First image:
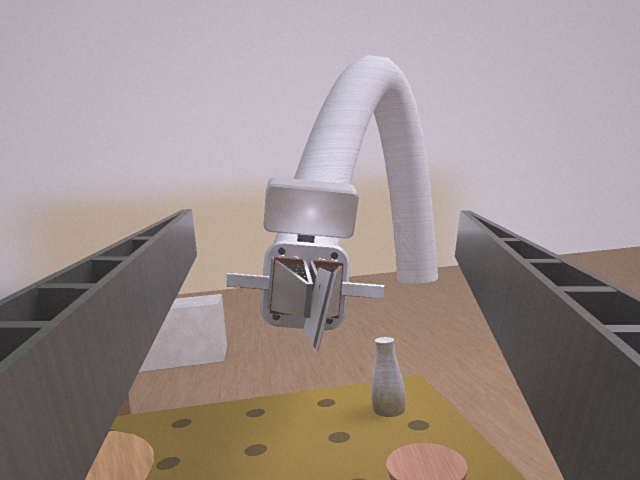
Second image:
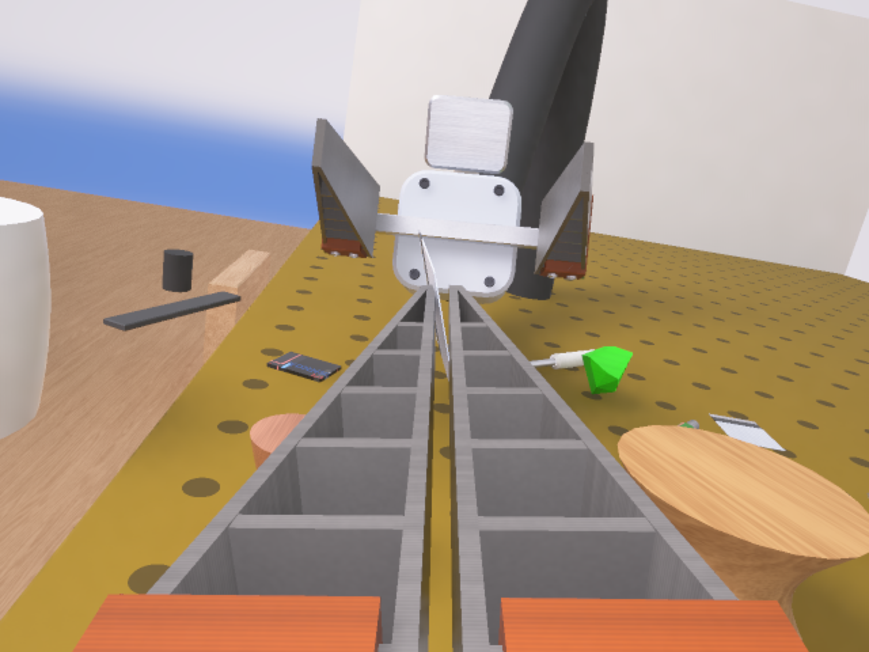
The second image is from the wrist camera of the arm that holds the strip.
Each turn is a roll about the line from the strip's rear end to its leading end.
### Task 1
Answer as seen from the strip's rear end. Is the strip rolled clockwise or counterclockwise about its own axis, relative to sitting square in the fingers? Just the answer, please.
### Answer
Counterclockwise
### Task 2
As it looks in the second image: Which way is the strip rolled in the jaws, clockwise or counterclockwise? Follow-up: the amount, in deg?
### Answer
Counterclockwise, 9 degrees
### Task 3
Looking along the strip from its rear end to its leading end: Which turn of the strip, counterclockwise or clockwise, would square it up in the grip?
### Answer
Clockwise
